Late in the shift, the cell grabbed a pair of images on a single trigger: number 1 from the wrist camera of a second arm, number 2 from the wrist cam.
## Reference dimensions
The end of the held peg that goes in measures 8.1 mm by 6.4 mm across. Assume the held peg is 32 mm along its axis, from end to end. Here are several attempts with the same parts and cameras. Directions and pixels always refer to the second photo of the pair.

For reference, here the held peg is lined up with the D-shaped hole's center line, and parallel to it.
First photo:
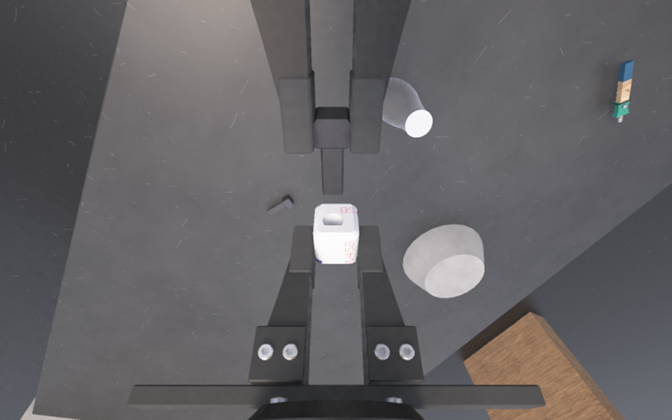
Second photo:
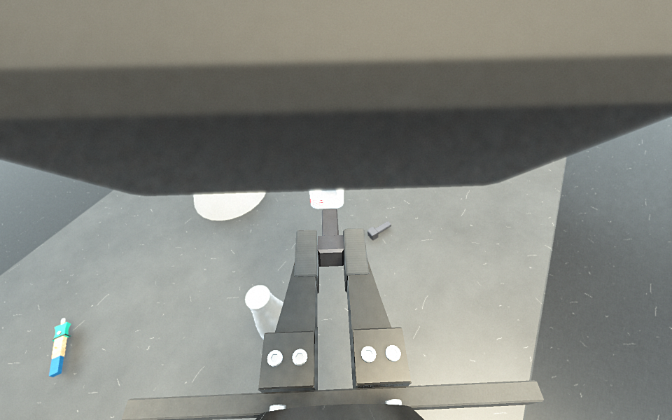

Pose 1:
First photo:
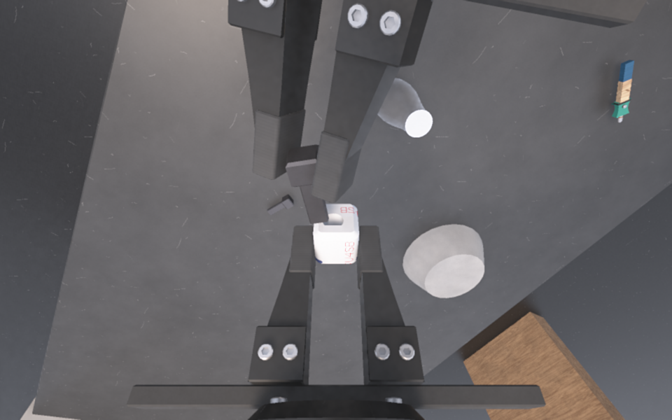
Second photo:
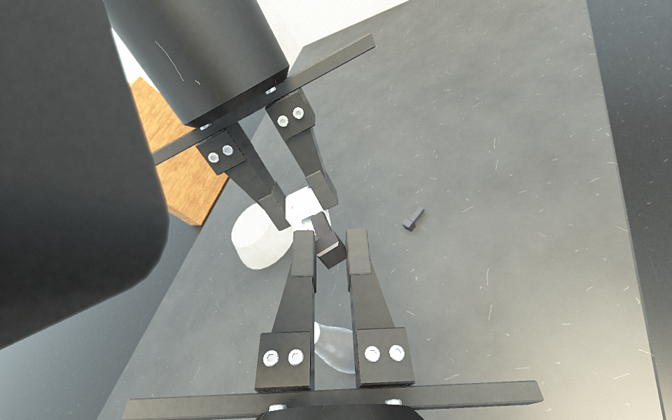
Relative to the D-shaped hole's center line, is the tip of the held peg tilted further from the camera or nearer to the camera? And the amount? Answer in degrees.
3 degrees further
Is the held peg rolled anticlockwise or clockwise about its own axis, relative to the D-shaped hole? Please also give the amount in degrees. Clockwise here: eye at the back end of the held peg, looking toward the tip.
3 degrees anticlockwise
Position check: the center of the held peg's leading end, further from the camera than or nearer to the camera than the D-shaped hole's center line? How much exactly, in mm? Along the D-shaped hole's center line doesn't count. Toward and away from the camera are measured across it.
4 mm nearer
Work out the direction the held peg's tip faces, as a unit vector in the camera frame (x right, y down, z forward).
[-0.27, -0.54, 0.80]

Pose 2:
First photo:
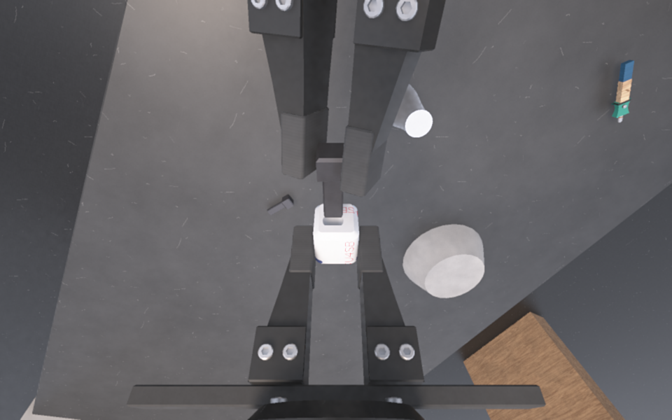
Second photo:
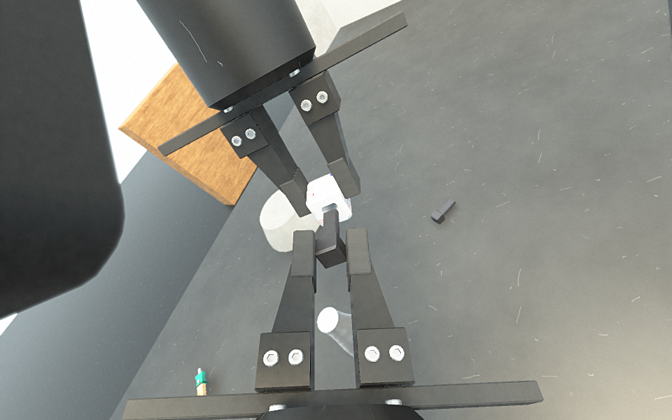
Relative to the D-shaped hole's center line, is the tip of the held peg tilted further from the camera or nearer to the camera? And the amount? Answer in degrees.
3 degrees further
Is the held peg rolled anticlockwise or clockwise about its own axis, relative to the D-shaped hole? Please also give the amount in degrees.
1 degree anticlockwise
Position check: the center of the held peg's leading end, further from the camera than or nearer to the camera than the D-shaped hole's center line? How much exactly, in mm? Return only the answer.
1 mm further
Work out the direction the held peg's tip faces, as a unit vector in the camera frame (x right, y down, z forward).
[-0.01, -0.61, 0.79]

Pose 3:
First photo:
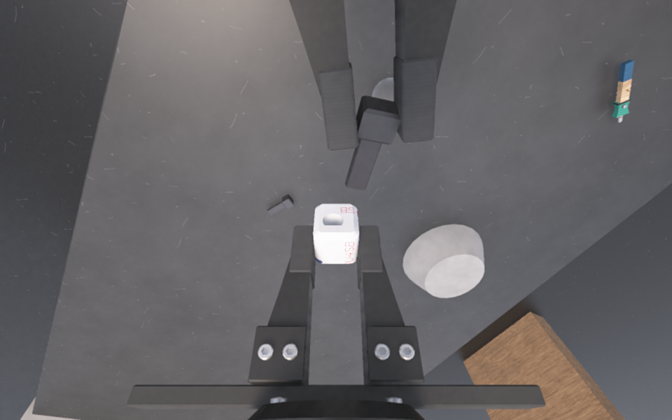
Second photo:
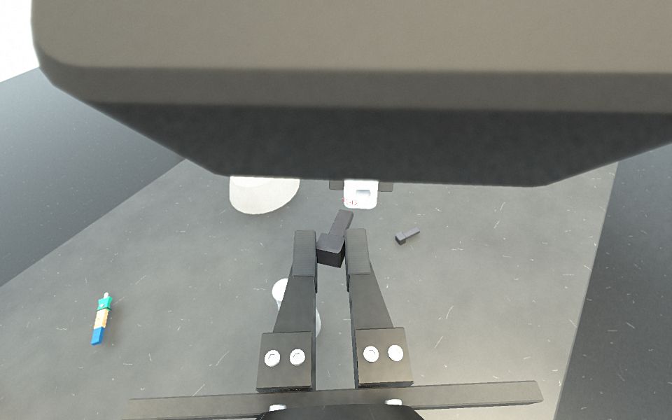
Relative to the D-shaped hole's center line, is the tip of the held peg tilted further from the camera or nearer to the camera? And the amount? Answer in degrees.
1 degree further
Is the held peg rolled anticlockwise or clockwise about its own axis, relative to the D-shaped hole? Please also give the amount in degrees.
0 degrees
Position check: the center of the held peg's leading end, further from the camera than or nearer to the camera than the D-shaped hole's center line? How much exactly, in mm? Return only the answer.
2 mm nearer
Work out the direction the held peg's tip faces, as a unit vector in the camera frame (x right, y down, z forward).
[0.28, -0.61, 0.74]

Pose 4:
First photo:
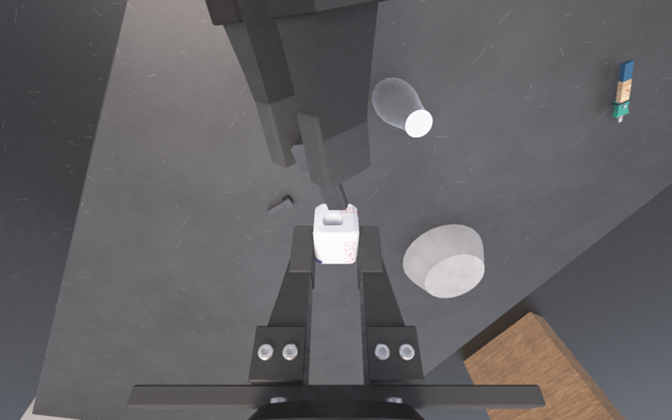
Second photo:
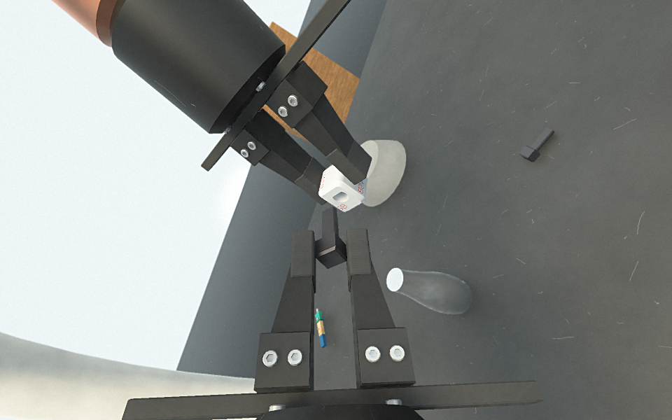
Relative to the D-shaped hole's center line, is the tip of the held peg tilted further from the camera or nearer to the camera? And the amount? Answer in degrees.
14 degrees further
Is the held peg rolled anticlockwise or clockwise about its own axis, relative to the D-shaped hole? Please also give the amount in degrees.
17 degrees clockwise
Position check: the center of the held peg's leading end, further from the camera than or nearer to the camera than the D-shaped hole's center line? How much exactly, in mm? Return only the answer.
0 mm
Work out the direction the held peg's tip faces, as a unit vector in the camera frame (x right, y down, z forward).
[-0.04, -0.65, 0.76]
